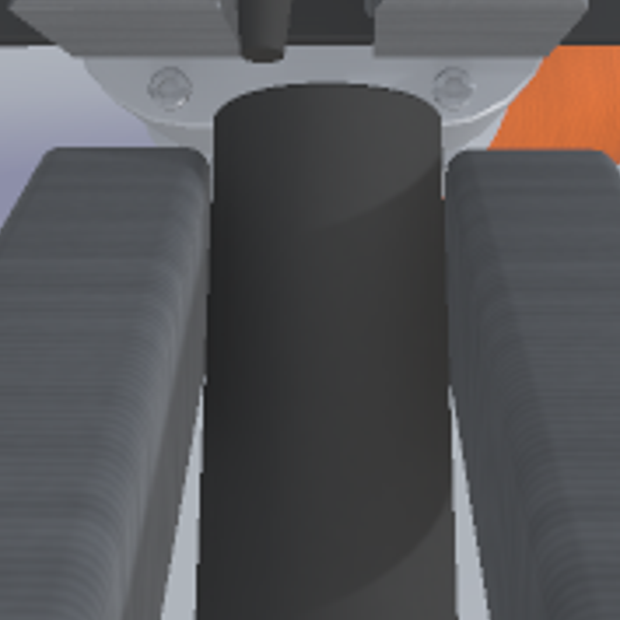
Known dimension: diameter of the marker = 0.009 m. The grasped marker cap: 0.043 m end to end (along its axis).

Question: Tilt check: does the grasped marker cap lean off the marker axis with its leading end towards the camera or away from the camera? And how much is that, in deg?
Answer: 2° towards
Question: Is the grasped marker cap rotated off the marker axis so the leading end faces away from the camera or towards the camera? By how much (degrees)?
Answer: 2° towards
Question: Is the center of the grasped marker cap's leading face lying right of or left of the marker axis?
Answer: right
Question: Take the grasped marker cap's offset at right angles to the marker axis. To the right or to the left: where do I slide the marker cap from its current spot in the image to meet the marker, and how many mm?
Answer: To the left, 4 mm
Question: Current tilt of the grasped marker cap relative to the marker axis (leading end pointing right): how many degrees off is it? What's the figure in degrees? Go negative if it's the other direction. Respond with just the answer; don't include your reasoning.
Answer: 0
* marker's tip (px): (262, 55)
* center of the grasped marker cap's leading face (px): (327, 116)
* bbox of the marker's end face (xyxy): [240, 47, 284, 63]
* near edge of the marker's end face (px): (262, 47)
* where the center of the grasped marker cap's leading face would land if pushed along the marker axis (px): (328, 64)
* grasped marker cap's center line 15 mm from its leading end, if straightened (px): (325, 373)
